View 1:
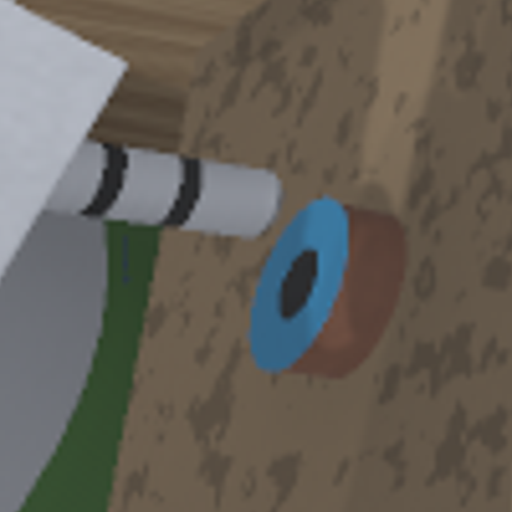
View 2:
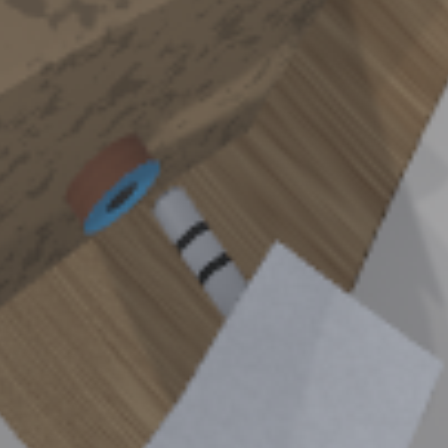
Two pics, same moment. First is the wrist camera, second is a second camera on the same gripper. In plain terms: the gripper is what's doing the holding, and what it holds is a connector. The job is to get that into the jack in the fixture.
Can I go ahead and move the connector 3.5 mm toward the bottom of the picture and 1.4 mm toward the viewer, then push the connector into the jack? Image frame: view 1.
No. Tilt the connector's back end 3° toward the top of the picture, pivoting on its leading end. Then make that move, and slide it straight in.
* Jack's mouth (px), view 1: (299, 283)
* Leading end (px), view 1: (270, 206)
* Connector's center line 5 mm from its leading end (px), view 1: (168, 190)
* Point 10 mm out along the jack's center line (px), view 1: (89, 245)
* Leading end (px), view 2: (165, 196)
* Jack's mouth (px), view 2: (121, 197)
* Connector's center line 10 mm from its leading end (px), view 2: (226, 287)
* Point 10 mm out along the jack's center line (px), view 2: (187, 287)
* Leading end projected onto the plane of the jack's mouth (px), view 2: (151, 177)
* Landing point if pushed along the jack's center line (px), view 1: (311, 214)
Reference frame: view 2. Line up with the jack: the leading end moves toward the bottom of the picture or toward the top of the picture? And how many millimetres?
Down, 3.2 mm
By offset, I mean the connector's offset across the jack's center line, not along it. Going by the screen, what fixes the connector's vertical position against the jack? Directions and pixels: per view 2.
Bring it lower
